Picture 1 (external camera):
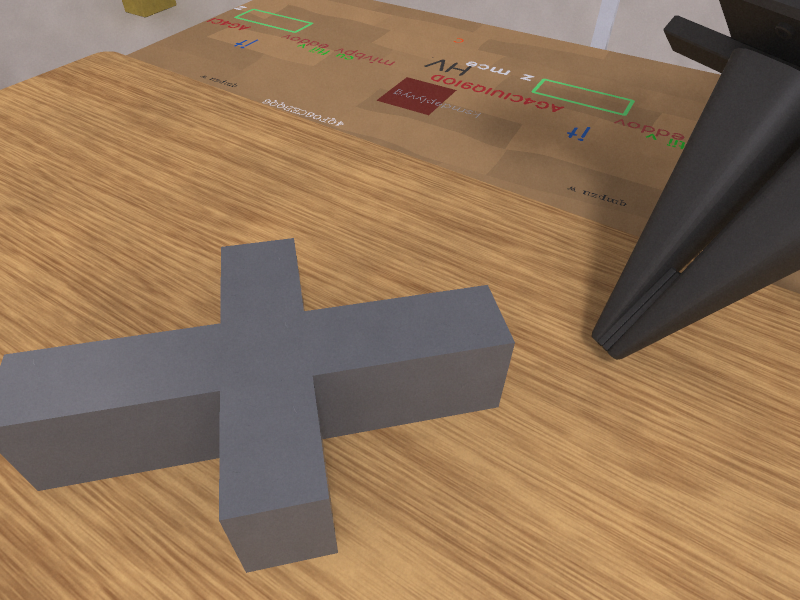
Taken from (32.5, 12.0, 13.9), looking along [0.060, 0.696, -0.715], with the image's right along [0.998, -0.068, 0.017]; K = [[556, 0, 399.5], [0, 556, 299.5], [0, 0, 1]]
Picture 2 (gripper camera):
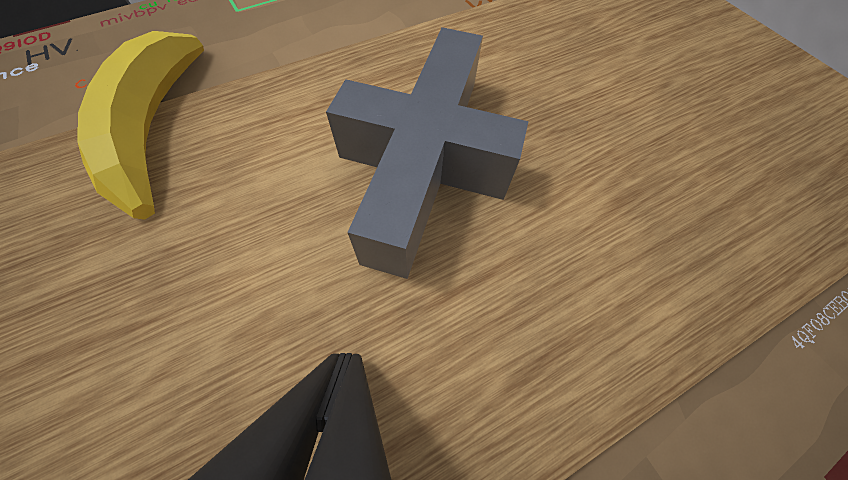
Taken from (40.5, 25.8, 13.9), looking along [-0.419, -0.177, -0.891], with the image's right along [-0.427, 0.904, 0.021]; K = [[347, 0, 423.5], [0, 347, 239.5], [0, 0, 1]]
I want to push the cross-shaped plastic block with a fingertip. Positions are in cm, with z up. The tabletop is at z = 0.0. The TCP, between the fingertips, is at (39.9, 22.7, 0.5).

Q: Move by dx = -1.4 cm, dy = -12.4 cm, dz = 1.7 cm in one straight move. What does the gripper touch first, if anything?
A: Nothing

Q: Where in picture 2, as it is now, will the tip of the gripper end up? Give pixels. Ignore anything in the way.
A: (90, 179)

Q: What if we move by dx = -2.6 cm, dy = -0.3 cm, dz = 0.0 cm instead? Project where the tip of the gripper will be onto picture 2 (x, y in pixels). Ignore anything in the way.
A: (372, 293)

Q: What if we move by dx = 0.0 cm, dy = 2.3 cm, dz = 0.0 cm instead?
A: (403, 388)

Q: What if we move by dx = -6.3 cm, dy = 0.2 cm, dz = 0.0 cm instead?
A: (423, 225)

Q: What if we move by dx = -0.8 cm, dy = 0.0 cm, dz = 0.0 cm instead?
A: (358, 337)
